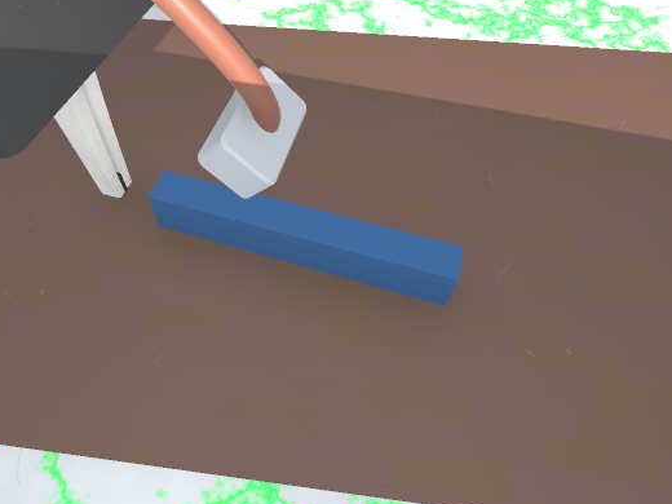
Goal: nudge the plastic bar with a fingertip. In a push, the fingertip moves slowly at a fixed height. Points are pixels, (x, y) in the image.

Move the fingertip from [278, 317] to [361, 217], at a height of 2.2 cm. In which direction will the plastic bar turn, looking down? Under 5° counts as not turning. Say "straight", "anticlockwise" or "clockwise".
anticlockwise
